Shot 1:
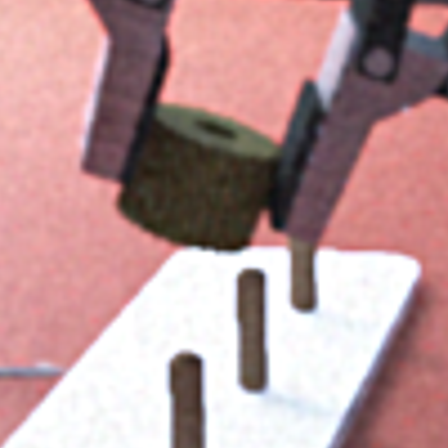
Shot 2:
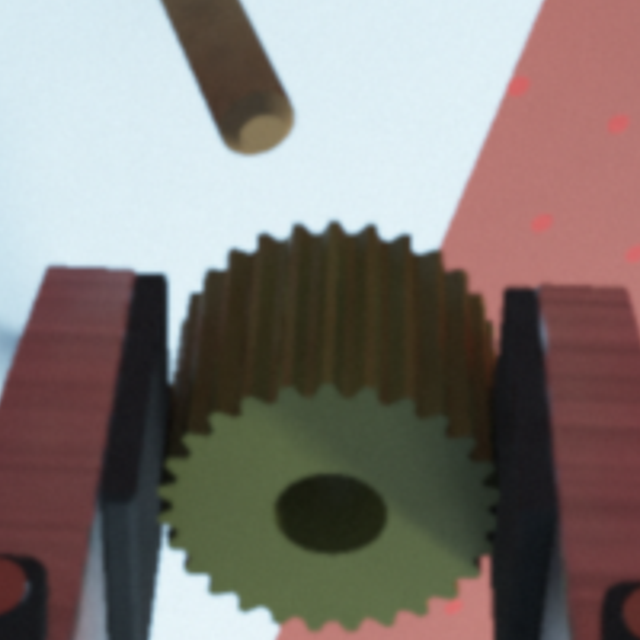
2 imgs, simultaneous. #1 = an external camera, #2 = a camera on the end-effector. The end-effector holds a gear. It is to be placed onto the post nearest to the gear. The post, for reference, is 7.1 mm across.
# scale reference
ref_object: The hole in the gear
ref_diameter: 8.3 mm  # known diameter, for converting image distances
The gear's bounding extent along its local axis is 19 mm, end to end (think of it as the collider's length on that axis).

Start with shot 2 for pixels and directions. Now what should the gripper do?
Tilt the gear's back end 17.1° right and 9.8° farther from the camera, pivoting on its leading end. Move the gear 1.7 mm right and 4.6 mm closer to the camera. Then push it straight on.
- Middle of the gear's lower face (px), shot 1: (182, 226)
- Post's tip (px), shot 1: (185, 351)
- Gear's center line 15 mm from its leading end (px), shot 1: (209, 148)
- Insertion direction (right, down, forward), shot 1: [0.01, 0.96, 0.30]
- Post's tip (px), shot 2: (262, 134)
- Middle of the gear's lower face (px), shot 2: (336, 343)
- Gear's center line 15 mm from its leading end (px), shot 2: (331, 478)
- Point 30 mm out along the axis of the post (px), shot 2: (374, 373)
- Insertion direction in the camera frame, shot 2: [-0.29, -0.58, 0.76]
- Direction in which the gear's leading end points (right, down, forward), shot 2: [0.04, -0.56, 0.83]
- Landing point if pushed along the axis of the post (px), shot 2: (261, 178)
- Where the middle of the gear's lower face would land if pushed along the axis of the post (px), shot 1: (184, 342)

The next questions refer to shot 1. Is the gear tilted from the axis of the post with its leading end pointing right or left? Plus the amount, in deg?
Left, 19.5°

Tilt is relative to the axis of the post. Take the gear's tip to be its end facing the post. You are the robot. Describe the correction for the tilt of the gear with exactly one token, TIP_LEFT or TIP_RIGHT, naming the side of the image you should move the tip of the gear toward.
TIP_RIGHT
